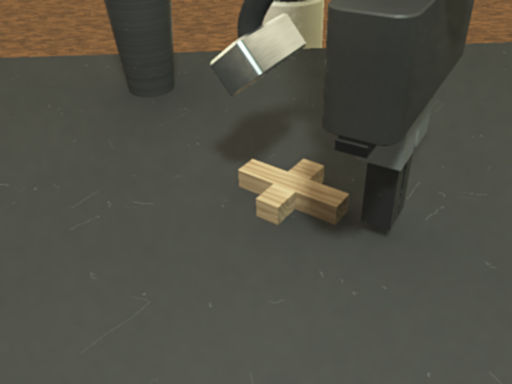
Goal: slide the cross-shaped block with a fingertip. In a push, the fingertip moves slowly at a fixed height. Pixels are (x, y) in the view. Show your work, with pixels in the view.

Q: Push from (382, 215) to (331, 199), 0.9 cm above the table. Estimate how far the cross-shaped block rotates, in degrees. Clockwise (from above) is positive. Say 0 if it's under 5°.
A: Center of mass: (291, 189)
Looking along the push, its line passes 0.1 cm right of the center of mass.
That leaves almost no lever to turn it.
Answer: 0
